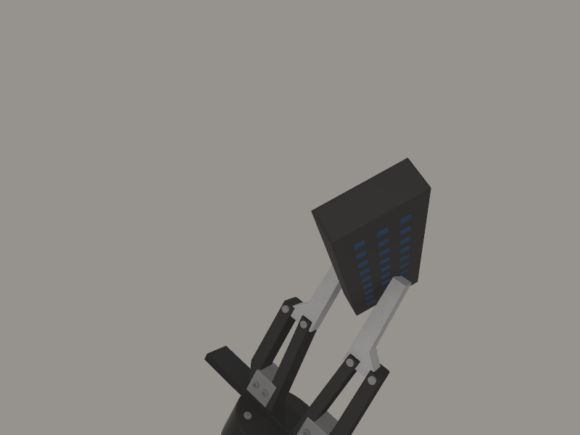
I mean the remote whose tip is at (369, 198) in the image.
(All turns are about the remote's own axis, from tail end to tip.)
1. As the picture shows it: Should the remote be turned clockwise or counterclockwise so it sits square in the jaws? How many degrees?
23° counterclockwise
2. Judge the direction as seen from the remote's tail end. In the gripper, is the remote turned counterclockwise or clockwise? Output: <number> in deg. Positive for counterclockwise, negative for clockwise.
23
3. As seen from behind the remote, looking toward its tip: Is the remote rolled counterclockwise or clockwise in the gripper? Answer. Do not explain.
counterclockwise
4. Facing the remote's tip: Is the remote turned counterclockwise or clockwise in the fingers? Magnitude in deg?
23° clockwise
